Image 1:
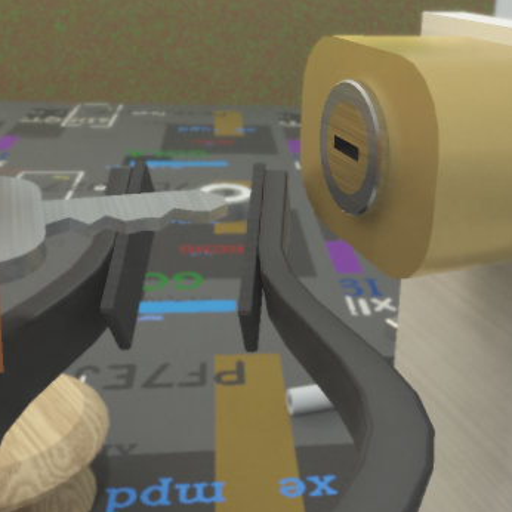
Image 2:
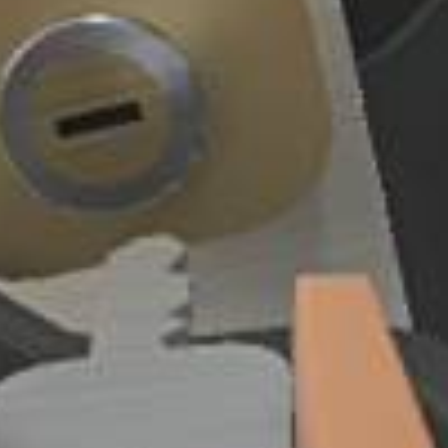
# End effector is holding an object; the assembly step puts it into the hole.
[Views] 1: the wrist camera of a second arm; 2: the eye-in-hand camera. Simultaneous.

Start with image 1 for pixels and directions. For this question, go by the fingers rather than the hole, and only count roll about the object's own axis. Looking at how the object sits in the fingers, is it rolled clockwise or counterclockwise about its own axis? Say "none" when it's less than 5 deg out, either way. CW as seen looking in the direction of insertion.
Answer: Counterclockwise
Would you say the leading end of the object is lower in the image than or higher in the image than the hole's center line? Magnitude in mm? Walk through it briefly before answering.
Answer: Leading end at [225, 205], hole at [346, 148]
Gap along the axis ≈ 20.6 mm
Pushed straight in, it lands at [358, 192]
Its miss has a component of 45.5 px toward the bottom of the picture
Scale that way ≈ 6.6 px/mm
Offset = 45.5 / 6.6 = 6.9 mm
=> 6.9 mm lower
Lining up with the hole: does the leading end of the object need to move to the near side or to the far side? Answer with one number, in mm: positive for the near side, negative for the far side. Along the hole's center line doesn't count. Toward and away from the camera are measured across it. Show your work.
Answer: Image 1: leading end at [225, 205], hole at [346, 148]
Image 2: leading end at [155, 245], hole at [99, 119]
Let g be the gap along the axis, d the offset away from image 1's camera, and s the offset downward in image 1
s ≈ 6.9 mm
In image 1 it looks 17.2 mm out along the axis: 0.9 g + 0.44 d - 0.01 s = 17.2
In image 2 it looks 6.6 mm across the axis (right is positive): -0.76 d + 0.65 s = 6.6
Solving: g = 20.5 mm, d = -2.8 mm
=> -2.8
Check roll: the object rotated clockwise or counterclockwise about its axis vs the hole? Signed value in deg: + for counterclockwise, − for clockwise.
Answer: -6
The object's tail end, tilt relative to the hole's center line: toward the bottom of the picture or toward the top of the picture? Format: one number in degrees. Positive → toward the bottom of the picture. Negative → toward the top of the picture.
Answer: -1
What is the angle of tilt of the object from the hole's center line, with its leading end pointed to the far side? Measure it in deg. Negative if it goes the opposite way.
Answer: -2
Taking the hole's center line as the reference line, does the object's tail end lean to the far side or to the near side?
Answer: Far side
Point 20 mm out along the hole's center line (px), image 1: [220, 156]
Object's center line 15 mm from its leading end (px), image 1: [113, 215]
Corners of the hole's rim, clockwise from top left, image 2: [54, 119], [137, 99], [143, 119], [60, 139]
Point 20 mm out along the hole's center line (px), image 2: [89, 198]
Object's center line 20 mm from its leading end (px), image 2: [142, 347]
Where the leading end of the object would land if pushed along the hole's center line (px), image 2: [159, 160]
